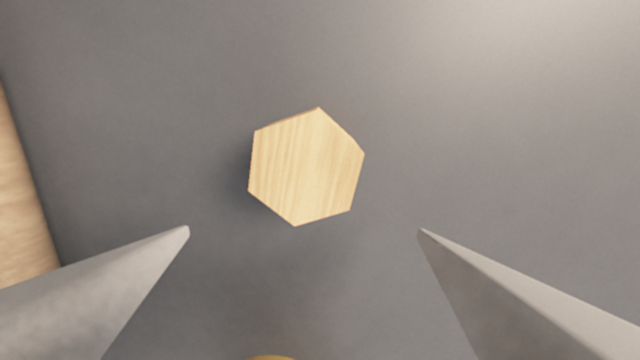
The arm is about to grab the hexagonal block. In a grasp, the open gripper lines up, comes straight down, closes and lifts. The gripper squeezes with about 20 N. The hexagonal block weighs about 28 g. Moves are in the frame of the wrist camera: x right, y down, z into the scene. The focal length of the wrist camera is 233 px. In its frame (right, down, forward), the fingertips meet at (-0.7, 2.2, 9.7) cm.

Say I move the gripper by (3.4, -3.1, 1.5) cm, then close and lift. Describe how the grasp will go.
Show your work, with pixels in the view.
Open fingertips: (276, 158) and (474, 160)
Their height above the table: 0.8 cm
Way in: a finger hits the hexagonal block at (259, 178).
Answer: A finger hits the hexagonal block on the way in.
